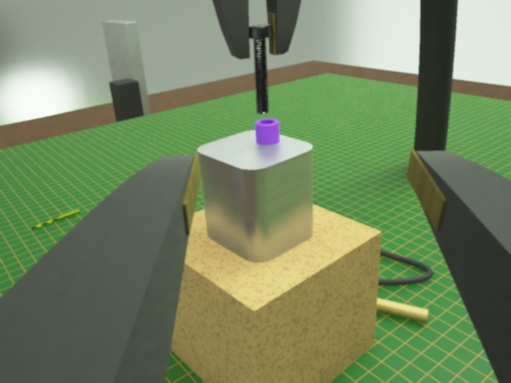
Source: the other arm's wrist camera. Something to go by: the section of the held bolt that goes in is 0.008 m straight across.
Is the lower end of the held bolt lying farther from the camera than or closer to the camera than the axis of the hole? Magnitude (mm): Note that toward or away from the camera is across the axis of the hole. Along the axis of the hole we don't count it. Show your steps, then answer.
Leading end at (262, 112), hole at (266, 121)
Gap along the axis ≈ 7.3 mm
Pushed straight in, it lands at (263, 123)
Its miss has a component of 1.6 px closer to the camera
Scale that way ≈ 0.46 px/mm
Offset = 1.6 / 0.46 = 3.5 mm
Final answer: Closer, 3.5 mm
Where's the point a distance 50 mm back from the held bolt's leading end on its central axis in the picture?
(258, 26)
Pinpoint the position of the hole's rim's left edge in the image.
(259, 122)
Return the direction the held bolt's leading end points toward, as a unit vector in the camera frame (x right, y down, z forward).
[0.05, 0.90, 0.43]
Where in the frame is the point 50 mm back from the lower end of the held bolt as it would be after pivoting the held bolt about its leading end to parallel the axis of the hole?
(258, 26)
